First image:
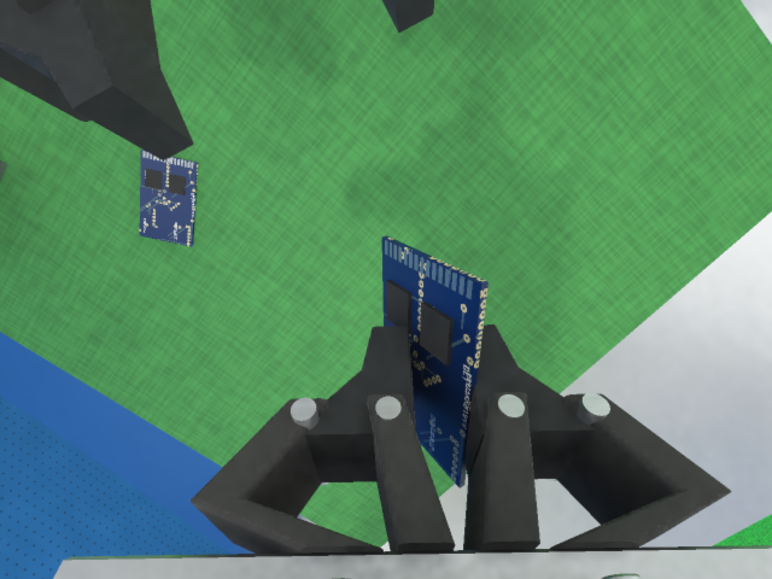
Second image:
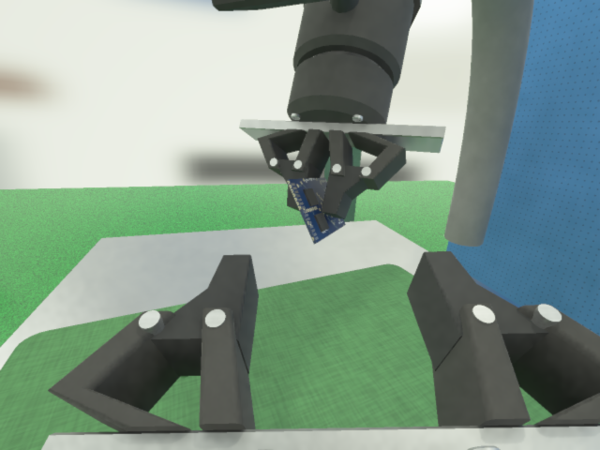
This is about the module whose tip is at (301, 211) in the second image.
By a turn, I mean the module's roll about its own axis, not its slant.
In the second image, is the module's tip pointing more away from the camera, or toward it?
Toward

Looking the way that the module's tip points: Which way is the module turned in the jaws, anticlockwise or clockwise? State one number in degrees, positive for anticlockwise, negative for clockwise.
-31

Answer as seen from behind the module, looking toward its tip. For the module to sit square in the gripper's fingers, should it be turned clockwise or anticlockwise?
Anticlockwise

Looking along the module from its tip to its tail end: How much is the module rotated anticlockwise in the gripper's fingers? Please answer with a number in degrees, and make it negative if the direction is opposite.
31

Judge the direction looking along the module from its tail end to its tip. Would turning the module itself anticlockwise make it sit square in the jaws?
Yes
